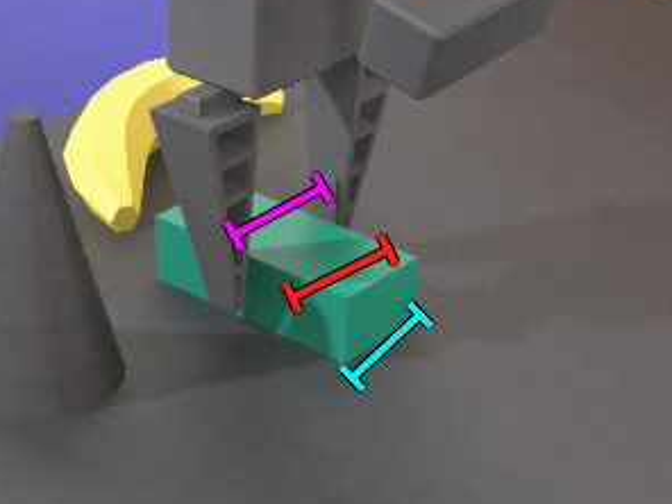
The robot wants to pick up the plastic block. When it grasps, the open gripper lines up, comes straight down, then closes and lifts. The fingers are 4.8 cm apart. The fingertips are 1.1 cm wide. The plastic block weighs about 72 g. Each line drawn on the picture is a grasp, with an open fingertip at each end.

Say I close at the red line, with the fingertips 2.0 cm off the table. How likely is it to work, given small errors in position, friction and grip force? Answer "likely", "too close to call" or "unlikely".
likely
